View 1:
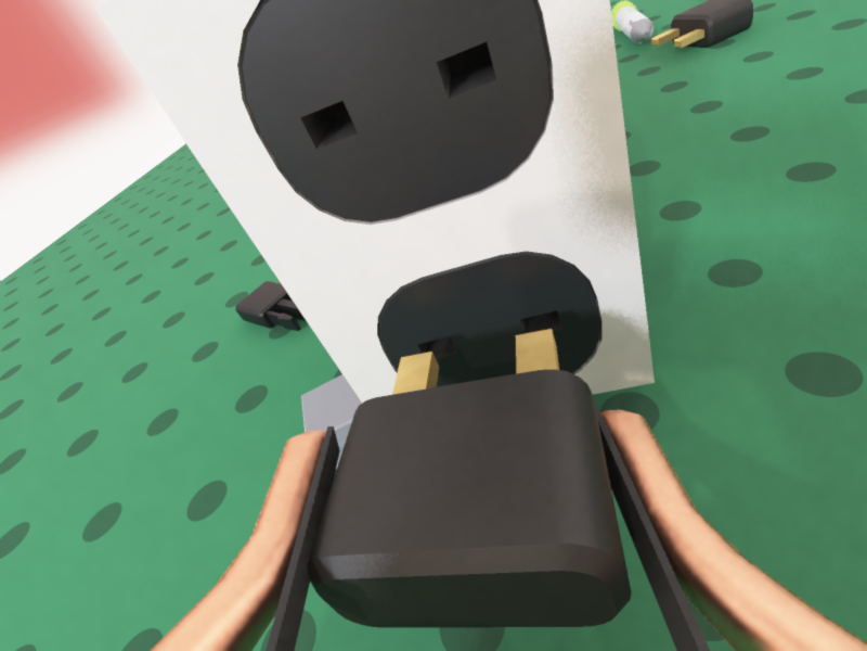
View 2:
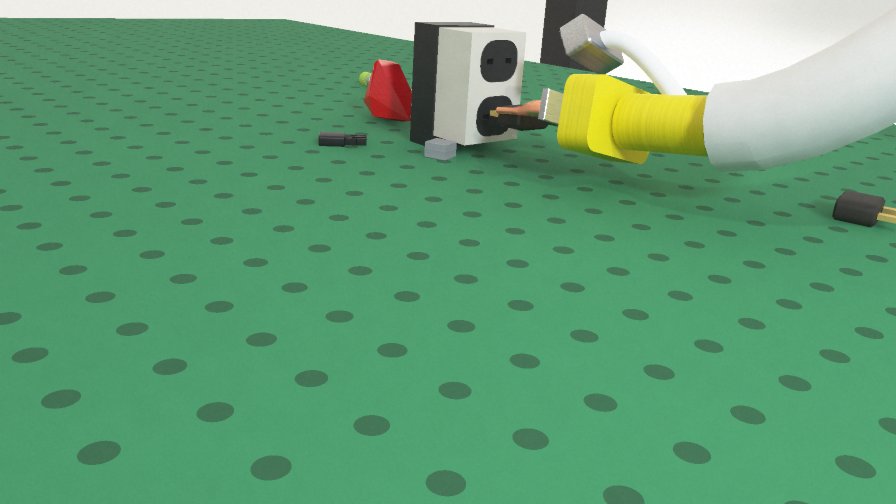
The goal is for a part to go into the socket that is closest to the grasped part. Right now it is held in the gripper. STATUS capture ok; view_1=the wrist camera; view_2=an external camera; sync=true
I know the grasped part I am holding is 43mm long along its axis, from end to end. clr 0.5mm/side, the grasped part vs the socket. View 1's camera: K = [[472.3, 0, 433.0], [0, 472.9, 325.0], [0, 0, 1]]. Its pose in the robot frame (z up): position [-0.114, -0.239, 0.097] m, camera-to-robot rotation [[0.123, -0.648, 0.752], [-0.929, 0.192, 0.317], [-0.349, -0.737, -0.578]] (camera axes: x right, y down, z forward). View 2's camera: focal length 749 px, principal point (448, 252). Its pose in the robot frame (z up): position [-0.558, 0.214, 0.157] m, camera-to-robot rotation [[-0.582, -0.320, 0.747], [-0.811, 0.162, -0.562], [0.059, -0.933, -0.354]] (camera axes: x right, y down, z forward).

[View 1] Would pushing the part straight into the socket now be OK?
Not yet. Tilt the part's rear end 3° right, pivoting on its tip. Move the part 2.4 mm right and 5.0 mm farther from the camera. Then slide it straight in.

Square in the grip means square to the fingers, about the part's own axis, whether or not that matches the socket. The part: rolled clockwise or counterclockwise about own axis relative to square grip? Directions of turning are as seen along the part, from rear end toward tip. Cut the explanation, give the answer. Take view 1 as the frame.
counterclockwise

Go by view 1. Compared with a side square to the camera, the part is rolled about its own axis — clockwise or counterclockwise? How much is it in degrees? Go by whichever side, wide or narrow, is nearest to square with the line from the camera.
counterclockwise, 20°

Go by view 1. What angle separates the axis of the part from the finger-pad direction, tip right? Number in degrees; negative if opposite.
7
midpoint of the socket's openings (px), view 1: (487, 337)
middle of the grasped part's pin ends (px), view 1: (476, 350)
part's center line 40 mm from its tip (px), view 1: (460, 575)
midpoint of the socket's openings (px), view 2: (494, 116)
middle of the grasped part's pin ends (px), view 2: (501, 111)
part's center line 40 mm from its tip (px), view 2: (532, 119)
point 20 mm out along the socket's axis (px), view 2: (510, 120)
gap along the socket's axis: 9.4 mm
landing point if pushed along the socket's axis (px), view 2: (494, 110)
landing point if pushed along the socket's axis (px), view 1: (475, 318)

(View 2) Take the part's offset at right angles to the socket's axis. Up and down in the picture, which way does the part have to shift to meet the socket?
Down

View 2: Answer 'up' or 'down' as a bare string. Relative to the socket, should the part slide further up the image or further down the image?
down
